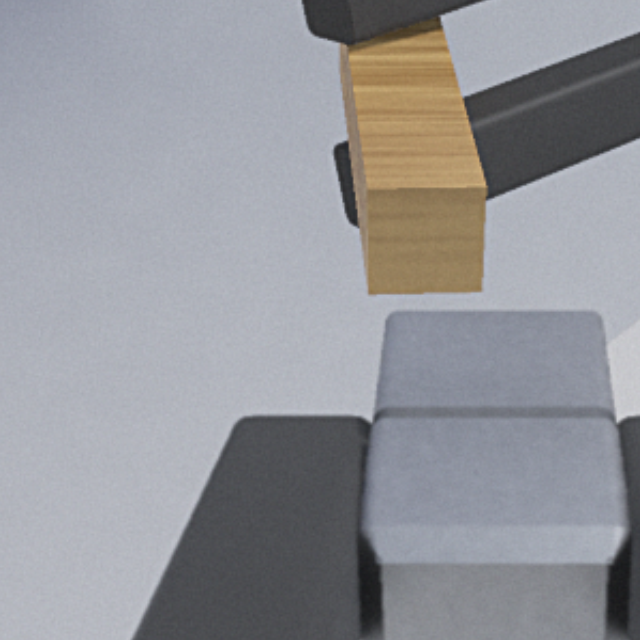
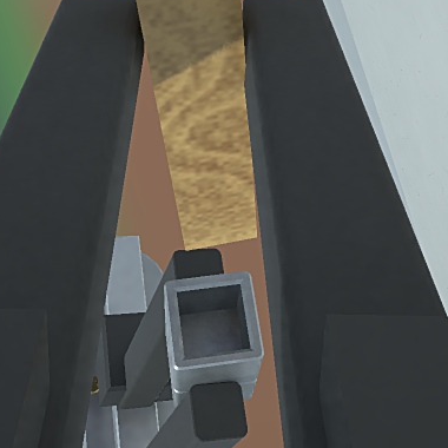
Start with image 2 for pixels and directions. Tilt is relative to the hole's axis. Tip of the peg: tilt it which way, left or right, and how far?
6° to the left

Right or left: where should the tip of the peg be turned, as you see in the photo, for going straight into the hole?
left

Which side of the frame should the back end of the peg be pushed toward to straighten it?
Right

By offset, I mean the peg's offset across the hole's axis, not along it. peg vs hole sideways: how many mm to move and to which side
1.3 mm, right

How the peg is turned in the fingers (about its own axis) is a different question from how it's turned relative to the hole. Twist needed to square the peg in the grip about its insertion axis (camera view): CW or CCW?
CW

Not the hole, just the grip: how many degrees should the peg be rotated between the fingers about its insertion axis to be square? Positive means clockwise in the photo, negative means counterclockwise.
10°

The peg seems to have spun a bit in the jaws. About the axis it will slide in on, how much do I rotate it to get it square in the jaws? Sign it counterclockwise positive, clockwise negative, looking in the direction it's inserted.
-10°

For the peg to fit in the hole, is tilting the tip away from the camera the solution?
Yes

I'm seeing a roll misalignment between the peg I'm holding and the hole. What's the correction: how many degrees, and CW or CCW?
2° CW

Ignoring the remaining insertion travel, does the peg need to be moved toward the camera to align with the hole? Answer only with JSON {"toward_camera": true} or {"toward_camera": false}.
{"toward_camera": true}

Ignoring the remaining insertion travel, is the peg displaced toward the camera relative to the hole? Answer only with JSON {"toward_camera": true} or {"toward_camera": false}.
{"toward_camera": false}
